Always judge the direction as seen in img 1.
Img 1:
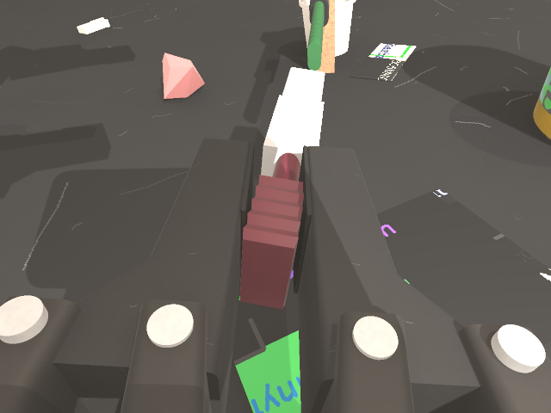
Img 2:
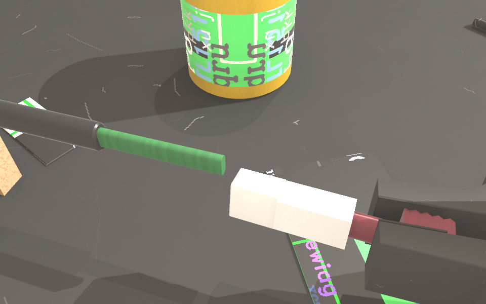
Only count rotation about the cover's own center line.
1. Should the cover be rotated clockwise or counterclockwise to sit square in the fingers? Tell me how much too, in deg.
Counterclockwise, 1 deg
